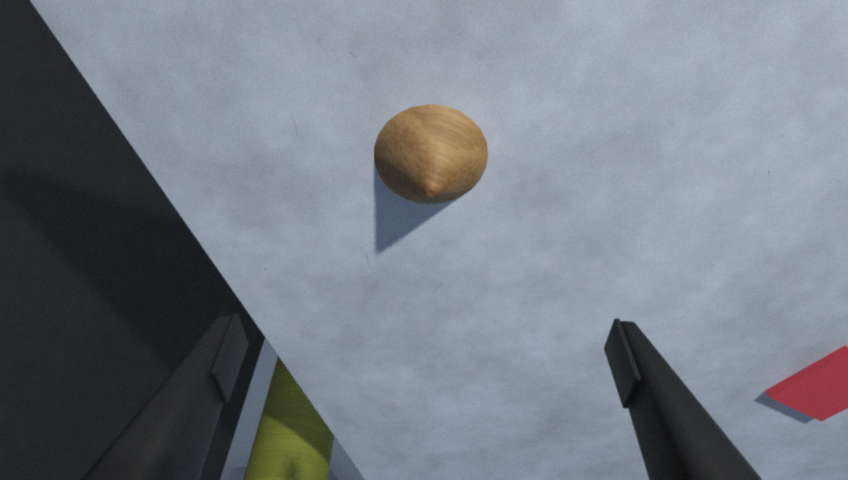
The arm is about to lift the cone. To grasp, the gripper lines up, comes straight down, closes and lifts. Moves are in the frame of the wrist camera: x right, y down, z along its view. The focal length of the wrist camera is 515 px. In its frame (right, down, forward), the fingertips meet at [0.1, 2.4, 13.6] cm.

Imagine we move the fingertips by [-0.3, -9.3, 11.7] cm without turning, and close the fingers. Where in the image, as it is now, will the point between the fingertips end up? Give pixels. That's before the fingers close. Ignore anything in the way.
[419, 98]

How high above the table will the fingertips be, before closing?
0.8 cm

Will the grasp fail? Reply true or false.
true

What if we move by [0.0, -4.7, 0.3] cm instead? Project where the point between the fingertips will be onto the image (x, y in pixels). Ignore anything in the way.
[425, 155]

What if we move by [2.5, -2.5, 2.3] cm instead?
[507, 235]
